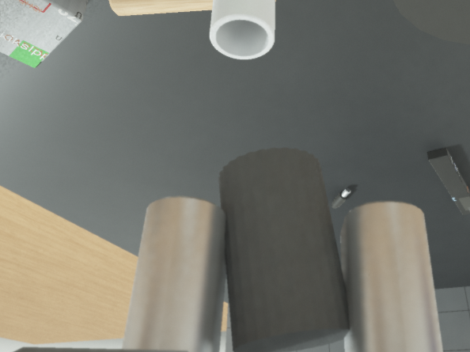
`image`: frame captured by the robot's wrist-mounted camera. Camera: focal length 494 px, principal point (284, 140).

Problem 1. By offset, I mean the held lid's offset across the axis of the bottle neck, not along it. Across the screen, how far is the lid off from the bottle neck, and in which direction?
7 mm to the right
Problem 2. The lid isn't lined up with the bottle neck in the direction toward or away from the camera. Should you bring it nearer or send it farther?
Nearer
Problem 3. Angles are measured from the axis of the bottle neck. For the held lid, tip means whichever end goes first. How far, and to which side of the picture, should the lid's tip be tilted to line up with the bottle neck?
8° to the right
